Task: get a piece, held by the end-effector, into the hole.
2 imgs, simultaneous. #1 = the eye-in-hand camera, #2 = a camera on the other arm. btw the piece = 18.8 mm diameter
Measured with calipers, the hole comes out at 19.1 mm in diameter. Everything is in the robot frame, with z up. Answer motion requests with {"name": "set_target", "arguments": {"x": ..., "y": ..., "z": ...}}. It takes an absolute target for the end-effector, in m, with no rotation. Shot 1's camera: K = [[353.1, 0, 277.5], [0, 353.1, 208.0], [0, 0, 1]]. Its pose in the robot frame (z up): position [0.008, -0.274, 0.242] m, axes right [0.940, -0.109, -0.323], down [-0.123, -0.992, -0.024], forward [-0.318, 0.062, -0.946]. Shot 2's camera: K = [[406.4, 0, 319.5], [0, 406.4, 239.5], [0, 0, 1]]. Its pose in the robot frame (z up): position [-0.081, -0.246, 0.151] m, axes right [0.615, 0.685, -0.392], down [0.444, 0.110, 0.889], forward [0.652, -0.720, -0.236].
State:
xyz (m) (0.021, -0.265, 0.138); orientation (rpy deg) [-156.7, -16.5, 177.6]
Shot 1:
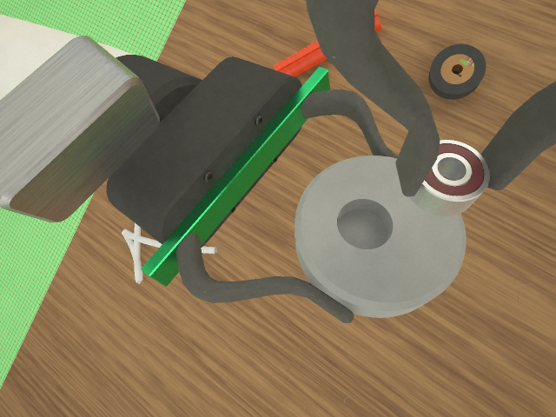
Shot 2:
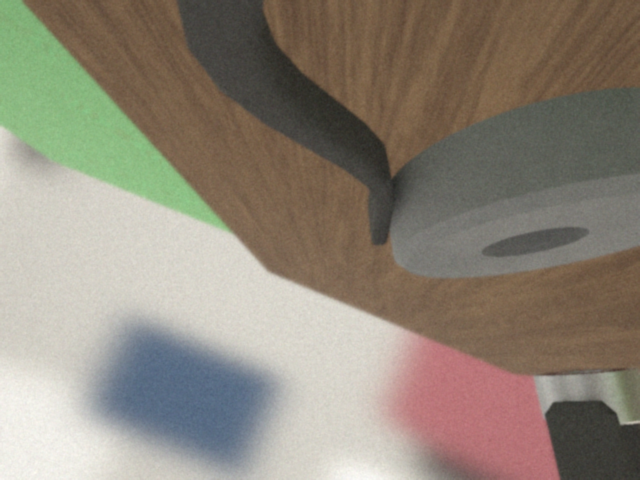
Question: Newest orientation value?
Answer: [-156.7, -16.5, 177.6]

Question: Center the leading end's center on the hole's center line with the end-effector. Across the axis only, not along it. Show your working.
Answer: Now at (0.021, -0.265, 0.138)
Move by (-0.016, 0.001, 0.005)
x: 0.021 - 0.016 = 0.005
y: -0.265 + 0.001 = -0.264
z: 0.138 + 0.005 = 0.143
=> {"name": "set_target", "arguments": {"x": 0.005, "y": -0.264, "z": 0.143}}
